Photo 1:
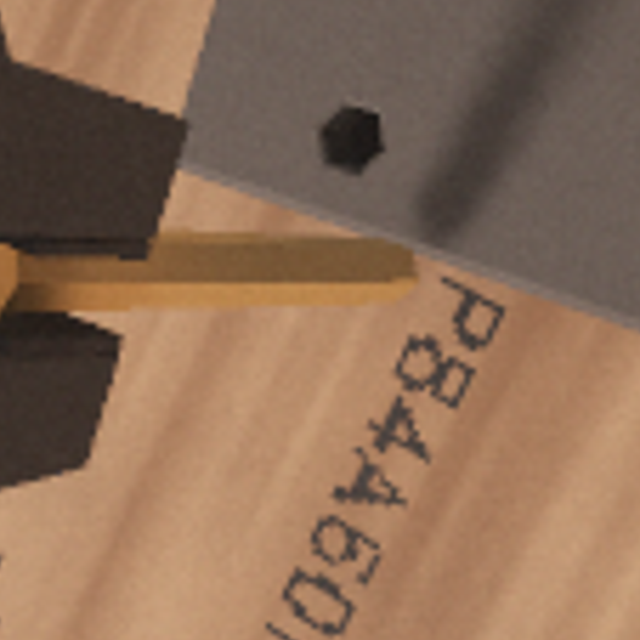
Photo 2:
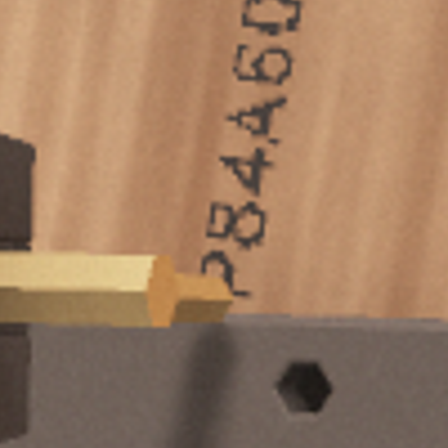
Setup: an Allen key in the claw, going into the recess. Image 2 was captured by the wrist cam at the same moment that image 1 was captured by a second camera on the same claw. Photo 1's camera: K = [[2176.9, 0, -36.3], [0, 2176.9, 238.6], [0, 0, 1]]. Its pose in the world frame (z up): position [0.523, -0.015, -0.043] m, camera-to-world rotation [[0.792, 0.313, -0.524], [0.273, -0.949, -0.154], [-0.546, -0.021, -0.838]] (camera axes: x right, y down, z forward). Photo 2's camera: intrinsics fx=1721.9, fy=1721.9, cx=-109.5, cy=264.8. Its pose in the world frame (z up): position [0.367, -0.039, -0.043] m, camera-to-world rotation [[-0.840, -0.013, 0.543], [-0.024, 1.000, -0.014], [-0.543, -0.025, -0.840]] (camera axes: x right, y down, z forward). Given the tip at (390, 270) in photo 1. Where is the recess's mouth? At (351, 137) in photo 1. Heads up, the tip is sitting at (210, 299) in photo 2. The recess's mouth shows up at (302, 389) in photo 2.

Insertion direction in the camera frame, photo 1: [0.55, 0.02, 0.84]
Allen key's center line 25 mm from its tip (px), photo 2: (122, 295)
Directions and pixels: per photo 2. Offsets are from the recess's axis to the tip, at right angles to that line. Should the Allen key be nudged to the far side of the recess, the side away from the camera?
No
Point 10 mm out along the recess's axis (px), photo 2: (272, 393)
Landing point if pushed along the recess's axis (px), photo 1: (410, 271)
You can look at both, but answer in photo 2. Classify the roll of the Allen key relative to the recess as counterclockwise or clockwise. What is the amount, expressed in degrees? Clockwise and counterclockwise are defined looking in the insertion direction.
0.0°
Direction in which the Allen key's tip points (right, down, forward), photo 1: [0.55, 0.02, 0.83]
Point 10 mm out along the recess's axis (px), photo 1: (309, 131)
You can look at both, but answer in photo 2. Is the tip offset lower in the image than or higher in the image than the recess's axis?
Higher
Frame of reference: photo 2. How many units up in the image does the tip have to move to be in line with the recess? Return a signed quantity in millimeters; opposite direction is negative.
-11.3
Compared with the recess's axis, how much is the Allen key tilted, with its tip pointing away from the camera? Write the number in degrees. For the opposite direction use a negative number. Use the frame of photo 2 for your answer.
+0.5
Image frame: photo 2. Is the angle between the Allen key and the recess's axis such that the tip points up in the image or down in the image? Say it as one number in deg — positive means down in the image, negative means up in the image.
+0.5
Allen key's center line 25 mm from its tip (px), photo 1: (275, 270)
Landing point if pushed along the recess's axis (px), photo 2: (225, 300)
